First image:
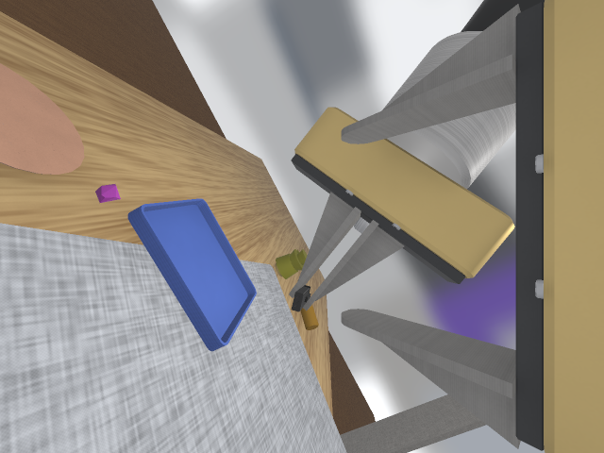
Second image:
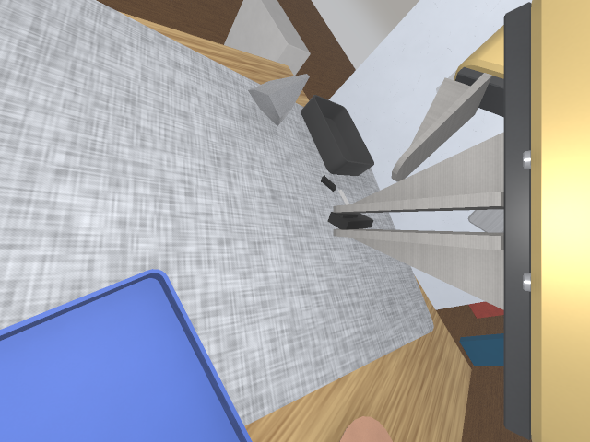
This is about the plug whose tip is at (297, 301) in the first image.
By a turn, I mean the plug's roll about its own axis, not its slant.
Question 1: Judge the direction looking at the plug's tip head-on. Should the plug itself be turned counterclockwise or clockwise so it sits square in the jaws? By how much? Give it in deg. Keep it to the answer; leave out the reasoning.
Clockwise, 26°

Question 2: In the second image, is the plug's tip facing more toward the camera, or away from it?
Away

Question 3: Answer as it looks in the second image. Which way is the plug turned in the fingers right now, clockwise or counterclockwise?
Clockwise

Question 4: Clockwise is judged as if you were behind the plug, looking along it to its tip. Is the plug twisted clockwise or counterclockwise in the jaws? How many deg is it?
Clockwise, 26°
